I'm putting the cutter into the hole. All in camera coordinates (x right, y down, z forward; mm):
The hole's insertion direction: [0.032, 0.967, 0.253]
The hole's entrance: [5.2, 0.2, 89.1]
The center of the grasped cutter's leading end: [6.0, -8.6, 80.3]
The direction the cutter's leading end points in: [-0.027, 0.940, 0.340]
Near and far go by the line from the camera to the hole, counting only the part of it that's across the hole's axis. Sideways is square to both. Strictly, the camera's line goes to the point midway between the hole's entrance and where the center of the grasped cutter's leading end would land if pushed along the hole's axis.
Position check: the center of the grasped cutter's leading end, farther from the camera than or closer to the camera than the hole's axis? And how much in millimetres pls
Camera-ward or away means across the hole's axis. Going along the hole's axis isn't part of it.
6.3 mm closer
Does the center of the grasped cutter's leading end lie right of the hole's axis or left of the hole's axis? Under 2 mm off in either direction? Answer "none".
none
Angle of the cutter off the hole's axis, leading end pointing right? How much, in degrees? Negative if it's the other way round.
-4
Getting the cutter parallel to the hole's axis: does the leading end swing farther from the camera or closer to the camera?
closer
